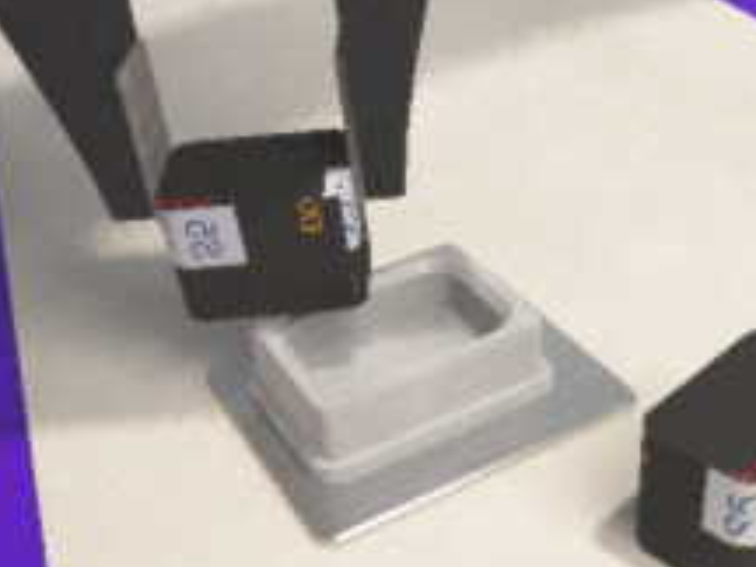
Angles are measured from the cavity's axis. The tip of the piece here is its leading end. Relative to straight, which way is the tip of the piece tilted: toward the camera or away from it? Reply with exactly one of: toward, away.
away
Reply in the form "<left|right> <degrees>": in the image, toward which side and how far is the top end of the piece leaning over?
left 3
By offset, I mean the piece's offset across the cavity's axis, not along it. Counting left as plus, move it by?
-18.7 mm
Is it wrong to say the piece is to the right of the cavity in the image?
Yes
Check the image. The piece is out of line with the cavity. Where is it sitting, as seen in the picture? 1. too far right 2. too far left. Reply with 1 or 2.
2
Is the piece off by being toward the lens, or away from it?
Away from the lens, 12.3 mm.
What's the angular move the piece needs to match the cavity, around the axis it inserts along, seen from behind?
30 degrees counterclockwise
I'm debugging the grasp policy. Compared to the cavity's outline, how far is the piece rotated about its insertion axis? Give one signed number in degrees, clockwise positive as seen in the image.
30°
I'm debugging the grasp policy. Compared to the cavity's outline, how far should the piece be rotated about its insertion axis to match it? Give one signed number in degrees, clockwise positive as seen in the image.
-30°
